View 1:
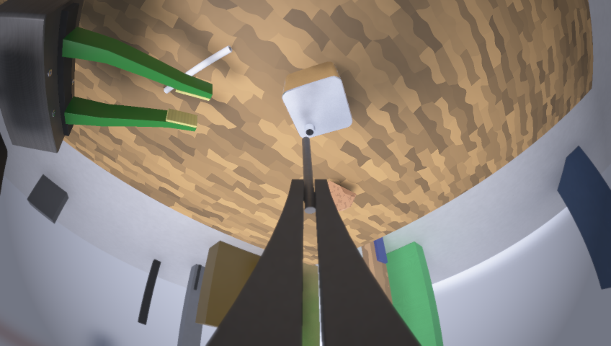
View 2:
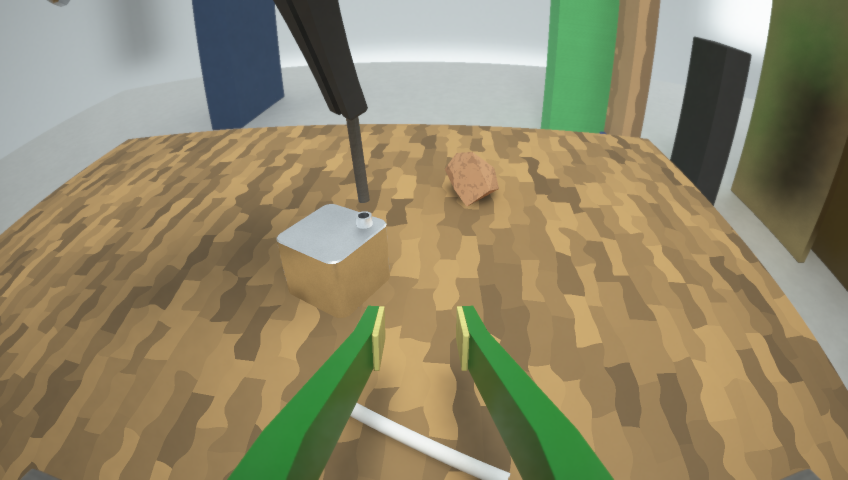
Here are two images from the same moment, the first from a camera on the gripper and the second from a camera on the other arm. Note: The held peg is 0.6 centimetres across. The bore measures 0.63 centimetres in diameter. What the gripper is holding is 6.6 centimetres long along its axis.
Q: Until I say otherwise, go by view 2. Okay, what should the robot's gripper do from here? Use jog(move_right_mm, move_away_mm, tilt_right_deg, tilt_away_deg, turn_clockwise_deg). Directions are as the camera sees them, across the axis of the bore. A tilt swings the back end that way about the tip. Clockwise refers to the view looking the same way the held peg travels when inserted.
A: jog(-1.1, 3.0, 3, 0, 0)
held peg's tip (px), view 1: (305, 140)
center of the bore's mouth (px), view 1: (309, 132)
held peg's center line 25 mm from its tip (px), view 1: (307, 161)
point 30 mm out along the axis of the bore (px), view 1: (310, 157)
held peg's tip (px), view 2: (364, 200)
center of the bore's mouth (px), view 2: (363, 215)
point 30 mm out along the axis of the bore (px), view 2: (358, 164)
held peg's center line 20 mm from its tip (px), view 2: (358, 165)
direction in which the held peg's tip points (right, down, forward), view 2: [0.07, 0.82, 0.57]
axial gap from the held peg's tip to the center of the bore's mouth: 10.8 mm
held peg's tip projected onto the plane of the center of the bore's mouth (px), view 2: (365, 218)
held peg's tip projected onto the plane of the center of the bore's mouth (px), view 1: (305, 131)
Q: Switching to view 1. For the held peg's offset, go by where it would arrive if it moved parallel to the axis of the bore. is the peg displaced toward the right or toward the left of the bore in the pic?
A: toward the left
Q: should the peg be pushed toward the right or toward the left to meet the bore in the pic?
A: toward the right
